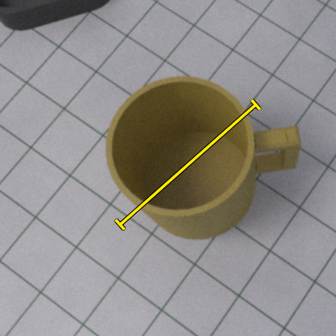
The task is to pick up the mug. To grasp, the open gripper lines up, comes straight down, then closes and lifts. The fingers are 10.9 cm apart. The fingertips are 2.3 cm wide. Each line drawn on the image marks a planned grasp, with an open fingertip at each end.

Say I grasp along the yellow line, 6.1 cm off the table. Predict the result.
It's held firmly, and lifts cleanly.
